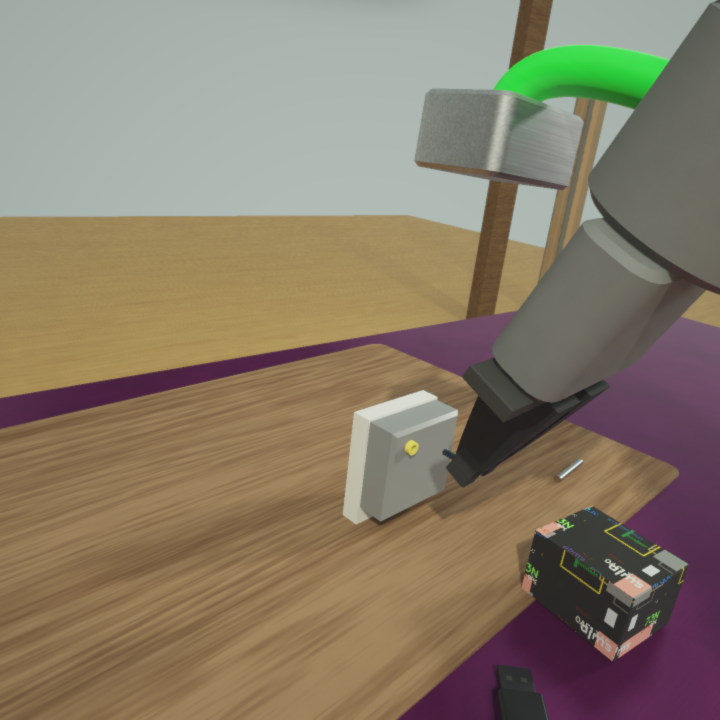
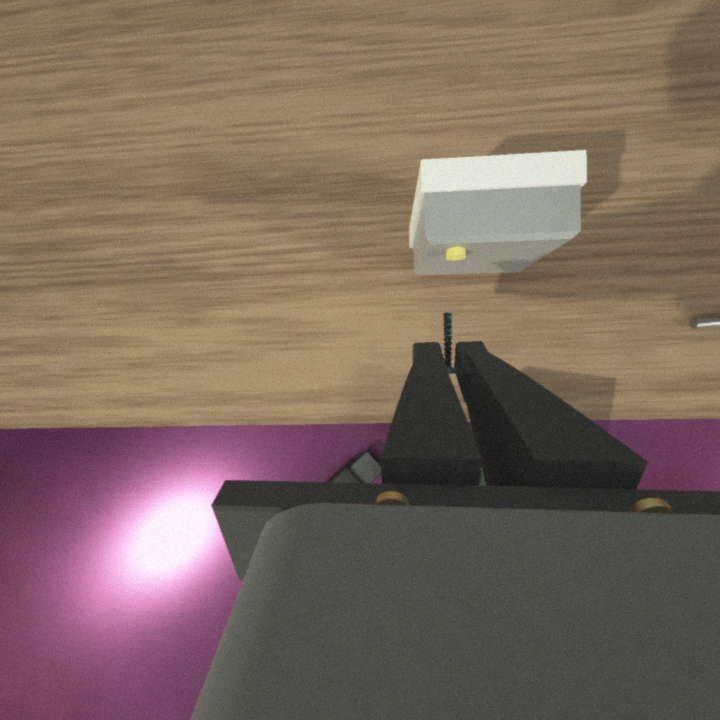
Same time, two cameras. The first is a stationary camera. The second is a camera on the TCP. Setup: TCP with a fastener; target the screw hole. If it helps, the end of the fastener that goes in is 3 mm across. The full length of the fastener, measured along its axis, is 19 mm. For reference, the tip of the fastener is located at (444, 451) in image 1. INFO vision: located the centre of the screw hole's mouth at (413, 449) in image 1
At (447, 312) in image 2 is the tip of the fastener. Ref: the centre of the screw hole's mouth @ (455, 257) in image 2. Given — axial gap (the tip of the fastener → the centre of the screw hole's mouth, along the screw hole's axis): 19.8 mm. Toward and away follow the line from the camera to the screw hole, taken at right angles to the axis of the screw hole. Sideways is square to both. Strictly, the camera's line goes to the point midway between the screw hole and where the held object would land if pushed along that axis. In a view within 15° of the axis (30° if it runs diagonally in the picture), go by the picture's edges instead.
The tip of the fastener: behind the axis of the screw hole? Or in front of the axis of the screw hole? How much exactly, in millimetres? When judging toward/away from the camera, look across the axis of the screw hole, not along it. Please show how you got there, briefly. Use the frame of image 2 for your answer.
Image 2: tip at (447, 312), screw hole at (455, 257)
Image 1: tip at (444, 451), screw hole at (413, 449)
Let g be the gap along the axis, d the offset away from image 2's camera, and s the offset to the right in image 2
s ≈ -2.7 mm
In image 2 it looks 16.5 mm out along the axis: 0.97 g + 0.26 d = 16.5
In image 1 it looks -5.3 mm across the axis (down is positive): 0.71 d - 0.7 s = -5.3
Solving: g = 19.7 mm, d = -10.1 mm
Answer: 10.1 mm in front
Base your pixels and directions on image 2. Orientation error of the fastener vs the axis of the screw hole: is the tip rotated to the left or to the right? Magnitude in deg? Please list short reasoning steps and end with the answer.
Tip at (447, 312)
10 mm back along its center line: (447, 344)
If it were straight, that would be at (448, 344)
The difference has a component of 0.2 px to the left
At about 3.25 px/mm, that's 0.2 / 3.25 = 0.1 mm
Its back end leans asin(0.1 / 10) = 1° that way, so its tip points to the right
Answer: 1° right
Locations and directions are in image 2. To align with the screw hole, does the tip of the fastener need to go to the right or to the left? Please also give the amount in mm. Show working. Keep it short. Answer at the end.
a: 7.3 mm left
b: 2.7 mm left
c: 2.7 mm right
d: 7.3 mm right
Tip at (447, 312), screw hole at (455, 257)
Gap along the axis ≈ 19.8 mm
Pushed straight in, it lands at (447, 249)
Its miss has a component of 8.6 px to the left
Scale that way ≈ 3.15 px/mm
Offset = 8.6 / 3.15 = 2.7 mm
Answer: c
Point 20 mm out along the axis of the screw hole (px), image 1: (447, 468)
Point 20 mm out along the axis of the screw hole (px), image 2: (456, 316)
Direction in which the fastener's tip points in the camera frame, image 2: [0.00, -1.00, 0.00]
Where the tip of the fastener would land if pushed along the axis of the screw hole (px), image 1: (409, 433)
